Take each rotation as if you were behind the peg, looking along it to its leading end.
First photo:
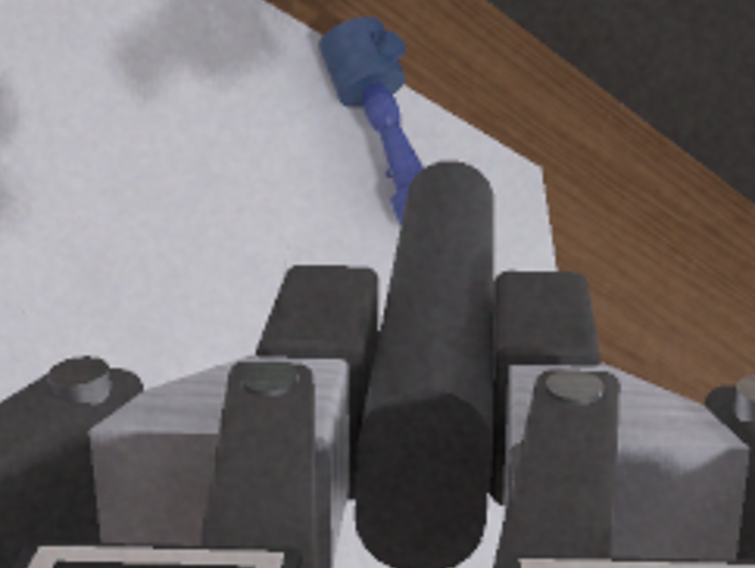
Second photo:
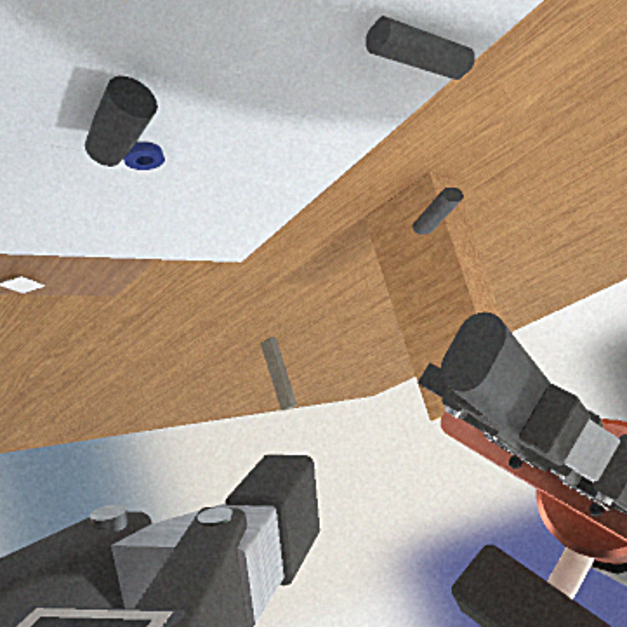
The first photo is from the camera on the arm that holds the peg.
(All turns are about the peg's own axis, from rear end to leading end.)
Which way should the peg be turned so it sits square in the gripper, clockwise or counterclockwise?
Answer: counterclockwise
